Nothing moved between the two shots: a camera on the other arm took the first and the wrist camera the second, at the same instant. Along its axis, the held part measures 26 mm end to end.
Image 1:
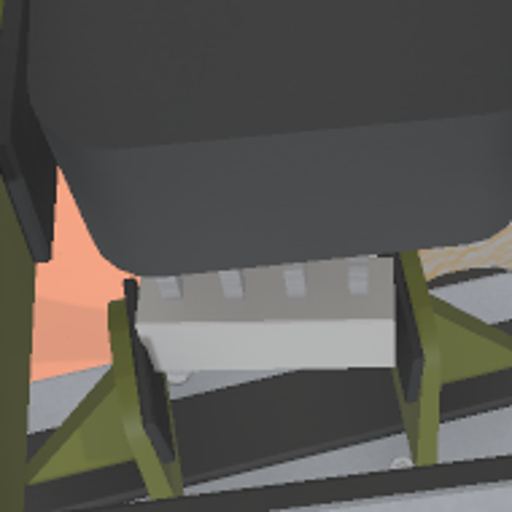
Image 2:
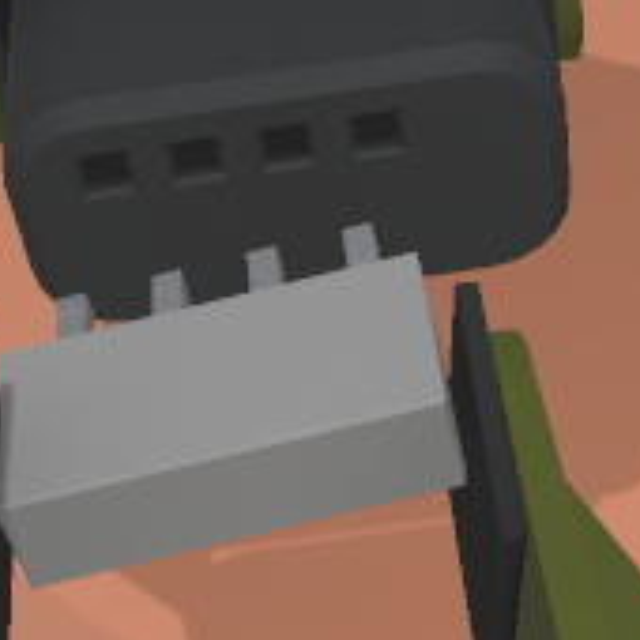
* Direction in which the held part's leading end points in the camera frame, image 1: [0.04, -0.59, -0.80]
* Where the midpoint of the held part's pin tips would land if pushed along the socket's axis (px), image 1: (253, 215)
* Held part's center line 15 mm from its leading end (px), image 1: (270, 307)
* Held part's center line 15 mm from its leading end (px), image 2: (226, 394)

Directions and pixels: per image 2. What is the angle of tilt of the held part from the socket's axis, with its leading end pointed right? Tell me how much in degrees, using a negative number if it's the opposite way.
0
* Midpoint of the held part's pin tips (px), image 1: (261, 261)
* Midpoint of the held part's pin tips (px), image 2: (217, 272)
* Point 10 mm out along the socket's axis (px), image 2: (247, 228)
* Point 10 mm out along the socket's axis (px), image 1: (281, 245)

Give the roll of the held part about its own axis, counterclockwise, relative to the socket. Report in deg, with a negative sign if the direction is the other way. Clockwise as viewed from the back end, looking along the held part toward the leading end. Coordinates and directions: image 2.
6

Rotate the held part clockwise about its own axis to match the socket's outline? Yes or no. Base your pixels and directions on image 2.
Yes
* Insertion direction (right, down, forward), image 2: [-0.13, -0.69, 0.71]
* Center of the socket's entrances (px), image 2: (241, 154)
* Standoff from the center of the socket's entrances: 14.8 mm
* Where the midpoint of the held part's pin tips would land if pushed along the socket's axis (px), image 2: (210, 159)

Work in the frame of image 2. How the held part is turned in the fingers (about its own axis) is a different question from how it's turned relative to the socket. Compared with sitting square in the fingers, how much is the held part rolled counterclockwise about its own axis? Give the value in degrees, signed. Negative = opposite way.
13
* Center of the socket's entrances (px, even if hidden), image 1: (277, 213)

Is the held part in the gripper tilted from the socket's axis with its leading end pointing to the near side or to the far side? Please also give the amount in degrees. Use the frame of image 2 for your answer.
3° to the far side

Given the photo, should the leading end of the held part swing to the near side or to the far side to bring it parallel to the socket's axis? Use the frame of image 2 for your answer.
Near side

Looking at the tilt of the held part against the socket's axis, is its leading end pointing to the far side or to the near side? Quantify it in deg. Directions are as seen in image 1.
3° to the far side

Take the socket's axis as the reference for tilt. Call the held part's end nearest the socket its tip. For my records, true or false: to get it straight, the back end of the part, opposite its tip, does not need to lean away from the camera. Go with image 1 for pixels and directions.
False
